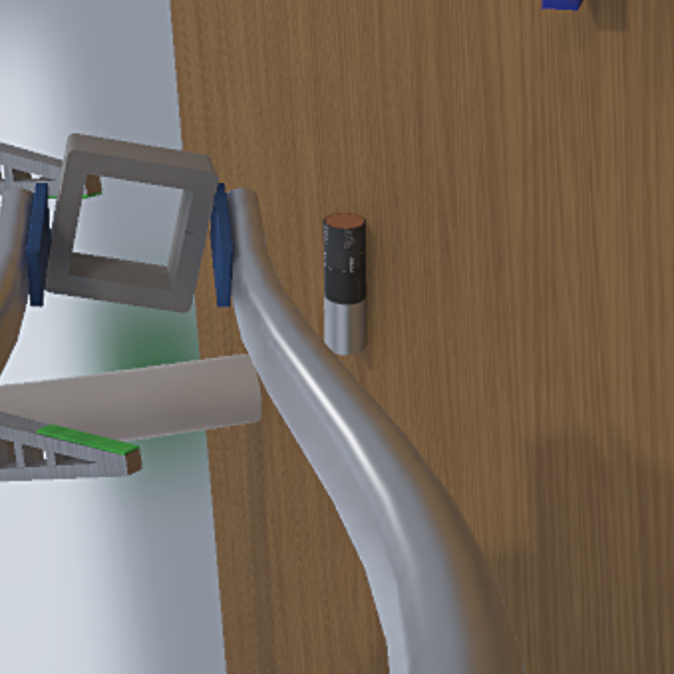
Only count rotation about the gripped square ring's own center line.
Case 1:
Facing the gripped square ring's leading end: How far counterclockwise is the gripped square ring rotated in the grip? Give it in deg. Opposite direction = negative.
10.7
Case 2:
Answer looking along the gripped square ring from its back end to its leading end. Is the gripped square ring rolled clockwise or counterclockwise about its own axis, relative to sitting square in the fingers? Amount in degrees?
10.7° clockwise
